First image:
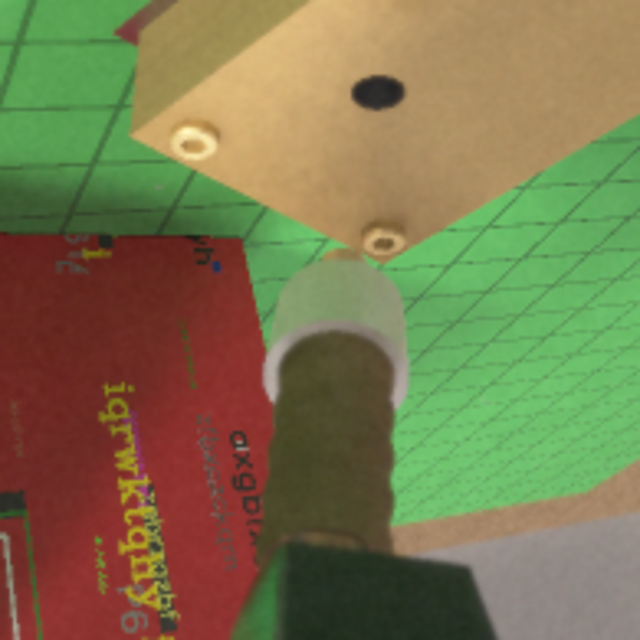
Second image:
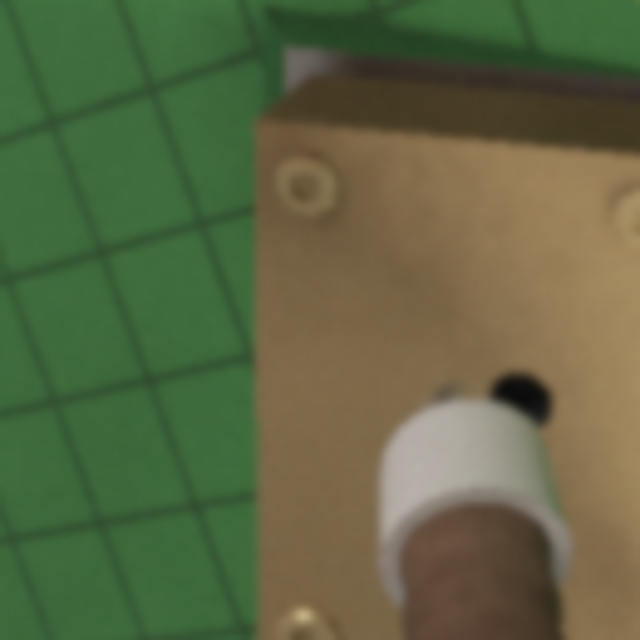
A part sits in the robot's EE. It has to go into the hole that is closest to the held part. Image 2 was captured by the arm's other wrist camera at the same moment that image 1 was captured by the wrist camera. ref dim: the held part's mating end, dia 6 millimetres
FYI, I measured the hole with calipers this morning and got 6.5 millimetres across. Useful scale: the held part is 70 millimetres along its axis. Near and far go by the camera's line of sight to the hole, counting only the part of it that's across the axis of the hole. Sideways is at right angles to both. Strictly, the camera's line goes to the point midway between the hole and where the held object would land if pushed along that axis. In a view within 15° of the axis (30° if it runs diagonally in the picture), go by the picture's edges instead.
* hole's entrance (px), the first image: (378, 92)
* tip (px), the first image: (343, 268)
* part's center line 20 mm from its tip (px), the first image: (335, 388)
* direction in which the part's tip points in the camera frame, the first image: [0.02, -0.43, 0.90]
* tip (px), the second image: (459, 407)
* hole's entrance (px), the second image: (520, 402)
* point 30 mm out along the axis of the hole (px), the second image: (446, 561)
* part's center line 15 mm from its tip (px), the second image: (473, 530)
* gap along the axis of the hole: 19 mm
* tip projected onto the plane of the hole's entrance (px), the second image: (506, 319)
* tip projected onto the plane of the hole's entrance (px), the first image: (338, 131)
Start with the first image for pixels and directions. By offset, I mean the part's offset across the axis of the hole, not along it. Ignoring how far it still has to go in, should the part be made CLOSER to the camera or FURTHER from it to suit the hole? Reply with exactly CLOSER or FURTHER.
CLOSER
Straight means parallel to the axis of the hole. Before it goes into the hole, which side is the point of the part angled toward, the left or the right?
It's angled toward the right.
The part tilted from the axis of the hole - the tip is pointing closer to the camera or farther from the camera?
farther
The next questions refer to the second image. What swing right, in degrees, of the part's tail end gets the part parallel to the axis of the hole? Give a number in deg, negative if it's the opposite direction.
-21.1
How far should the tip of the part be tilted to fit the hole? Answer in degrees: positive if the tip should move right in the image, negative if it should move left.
+21.1°
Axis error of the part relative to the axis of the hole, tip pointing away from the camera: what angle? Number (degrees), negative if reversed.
-5.6
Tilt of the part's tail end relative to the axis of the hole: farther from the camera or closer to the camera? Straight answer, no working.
farther
